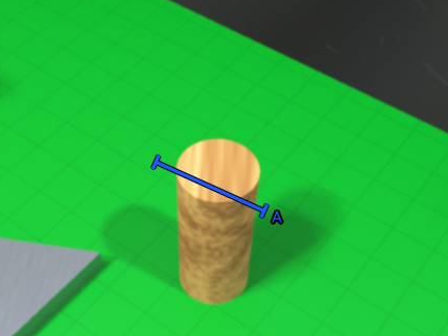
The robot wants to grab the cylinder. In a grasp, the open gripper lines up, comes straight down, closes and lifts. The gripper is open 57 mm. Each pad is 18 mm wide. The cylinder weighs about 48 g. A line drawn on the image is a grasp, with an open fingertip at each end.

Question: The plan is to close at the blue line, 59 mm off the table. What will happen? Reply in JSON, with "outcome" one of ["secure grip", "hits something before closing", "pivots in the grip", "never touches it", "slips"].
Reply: {"outcome": "secure grip"}
